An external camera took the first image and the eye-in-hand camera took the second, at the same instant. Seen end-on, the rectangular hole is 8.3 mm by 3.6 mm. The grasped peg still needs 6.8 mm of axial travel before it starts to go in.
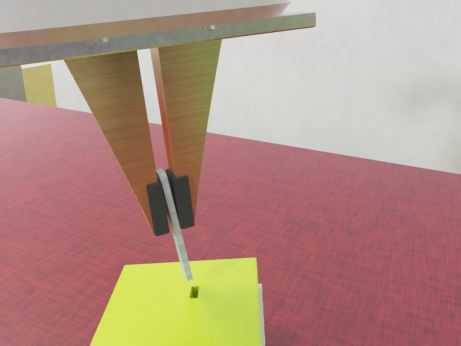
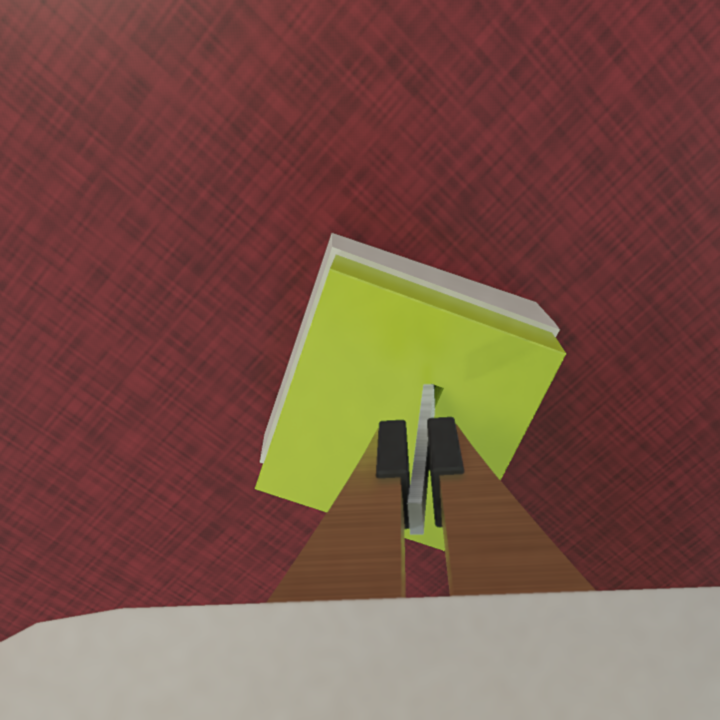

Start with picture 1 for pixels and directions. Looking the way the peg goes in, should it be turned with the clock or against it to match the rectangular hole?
With it

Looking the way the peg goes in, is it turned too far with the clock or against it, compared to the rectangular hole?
Against it

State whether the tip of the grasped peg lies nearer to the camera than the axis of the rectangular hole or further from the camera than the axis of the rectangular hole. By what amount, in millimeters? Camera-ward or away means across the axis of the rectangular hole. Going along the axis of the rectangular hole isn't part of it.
Further, 3 mm

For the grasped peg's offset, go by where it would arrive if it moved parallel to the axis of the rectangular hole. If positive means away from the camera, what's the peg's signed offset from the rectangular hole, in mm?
+3 mm

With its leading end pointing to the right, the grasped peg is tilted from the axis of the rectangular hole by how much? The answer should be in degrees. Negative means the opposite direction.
+5

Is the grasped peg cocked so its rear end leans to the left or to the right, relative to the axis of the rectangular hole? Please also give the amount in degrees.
Left, 5°

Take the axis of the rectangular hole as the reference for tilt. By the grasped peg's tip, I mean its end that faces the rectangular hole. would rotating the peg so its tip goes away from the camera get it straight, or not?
no

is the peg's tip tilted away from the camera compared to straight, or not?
yes
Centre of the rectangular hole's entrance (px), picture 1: (194, 292)
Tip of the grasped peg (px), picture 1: (187, 275)
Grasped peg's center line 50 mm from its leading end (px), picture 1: (161, 176)
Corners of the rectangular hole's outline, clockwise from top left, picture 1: (191, 286), (199, 286), (197, 298), (189, 298)
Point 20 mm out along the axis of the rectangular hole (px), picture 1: (188, 253)
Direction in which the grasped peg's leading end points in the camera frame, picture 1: [0.16, 0.89, 0.44]
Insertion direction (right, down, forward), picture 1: [0.09, 0.92, 0.38]
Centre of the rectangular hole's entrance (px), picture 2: (432, 398)
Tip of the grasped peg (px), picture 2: (429, 397)
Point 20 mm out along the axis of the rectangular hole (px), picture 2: (435, 433)
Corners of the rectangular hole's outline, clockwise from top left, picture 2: (431, 383), (444, 387), (432, 413), (420, 409)
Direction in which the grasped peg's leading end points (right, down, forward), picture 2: [0.14, -0.41, 0.90]
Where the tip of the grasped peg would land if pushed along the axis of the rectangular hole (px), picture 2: (428, 386)
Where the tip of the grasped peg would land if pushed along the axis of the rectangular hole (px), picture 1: (189, 288)

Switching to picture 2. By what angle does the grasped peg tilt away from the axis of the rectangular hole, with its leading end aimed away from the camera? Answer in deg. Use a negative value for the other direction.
-1

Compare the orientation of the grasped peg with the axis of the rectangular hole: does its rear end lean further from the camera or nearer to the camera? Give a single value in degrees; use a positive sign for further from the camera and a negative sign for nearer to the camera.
+1
